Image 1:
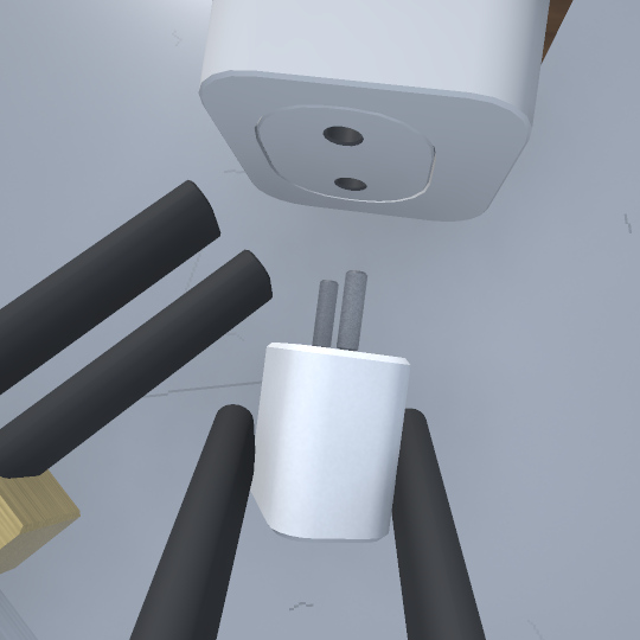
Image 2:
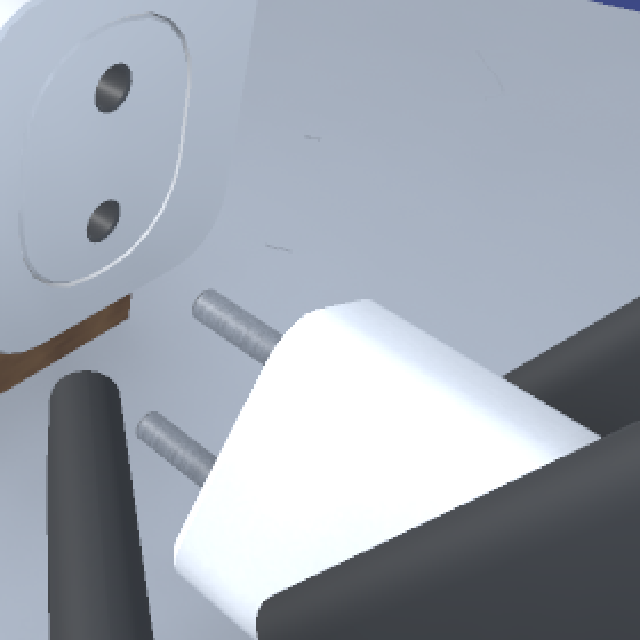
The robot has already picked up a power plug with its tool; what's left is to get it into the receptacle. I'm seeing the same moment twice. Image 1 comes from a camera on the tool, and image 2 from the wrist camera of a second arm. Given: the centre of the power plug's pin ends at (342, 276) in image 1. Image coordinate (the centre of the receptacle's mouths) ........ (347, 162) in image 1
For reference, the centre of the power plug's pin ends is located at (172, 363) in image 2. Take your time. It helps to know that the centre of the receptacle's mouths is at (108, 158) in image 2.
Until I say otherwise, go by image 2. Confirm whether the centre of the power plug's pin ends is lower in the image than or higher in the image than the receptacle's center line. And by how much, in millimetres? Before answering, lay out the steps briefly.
Tip at (172, 363), receptacle at (108, 158)
Gap along the axis ≈ 14.6 mm
Pushed straight in, it lands at (94, 310)
Its miss has a component of 135.6 px down in the image
Scale that way ≈ 7.6 px/mm
Offset = 135.6 / 7.6 = 17.8 mm
Final answer: lower, 17.8 mm
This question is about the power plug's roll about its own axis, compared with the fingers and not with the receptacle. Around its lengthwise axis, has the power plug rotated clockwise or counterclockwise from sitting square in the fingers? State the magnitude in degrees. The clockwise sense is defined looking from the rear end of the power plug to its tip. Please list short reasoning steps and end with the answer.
Across its tip, its midline runs from (139, 434) to (207, 287)
Square in the fingers, that would run from (154, 427) to (191, 293)
So it's rolled about 17° clockwise
Final answer: clockwise, 17 degrees
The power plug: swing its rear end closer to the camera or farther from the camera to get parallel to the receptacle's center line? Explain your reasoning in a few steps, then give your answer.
If it were straight, the power plug would be seen about 63° from end-on
It's seen about 66° from end-on
Its rear end leans 66 - 63 = 3° farther from the camera, so its tip points closer to the camera
Final answer: closer
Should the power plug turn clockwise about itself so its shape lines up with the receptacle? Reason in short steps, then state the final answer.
Across its tip, its midline runs from (139, 434) to (207, 287)
Matched to the receptacle, that would run from (160, 423) to (185, 296)
So it's rolled about 23° clockwise
Final answer: no
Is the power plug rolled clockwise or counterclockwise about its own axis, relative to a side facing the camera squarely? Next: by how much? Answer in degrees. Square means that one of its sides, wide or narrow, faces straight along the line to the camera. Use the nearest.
counterclockwise, 26 degrees
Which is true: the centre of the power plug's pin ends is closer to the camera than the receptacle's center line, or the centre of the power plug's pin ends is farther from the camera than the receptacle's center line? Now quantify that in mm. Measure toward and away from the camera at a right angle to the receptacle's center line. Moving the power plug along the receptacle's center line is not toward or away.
farther, 16.3 mm
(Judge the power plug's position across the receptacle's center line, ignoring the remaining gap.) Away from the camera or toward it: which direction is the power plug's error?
Away from the camera.
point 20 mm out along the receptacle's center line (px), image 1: (330, 279)
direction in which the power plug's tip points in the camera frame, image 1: [0.13, -0.99, -0.02]
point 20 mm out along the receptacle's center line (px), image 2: (233, 228)
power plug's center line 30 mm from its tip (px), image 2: (366, 505)
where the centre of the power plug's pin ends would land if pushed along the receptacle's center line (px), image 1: (352, 210)
